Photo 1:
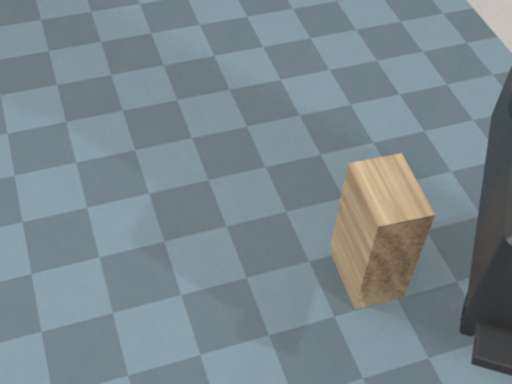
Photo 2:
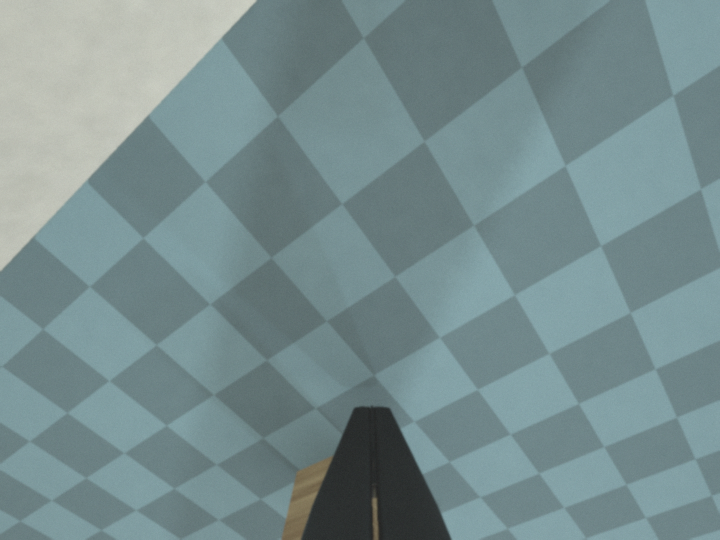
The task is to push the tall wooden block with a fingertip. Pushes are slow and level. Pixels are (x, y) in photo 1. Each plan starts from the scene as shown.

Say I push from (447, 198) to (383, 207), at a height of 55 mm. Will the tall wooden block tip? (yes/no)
yes

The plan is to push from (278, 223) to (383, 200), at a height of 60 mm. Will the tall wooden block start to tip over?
Yes
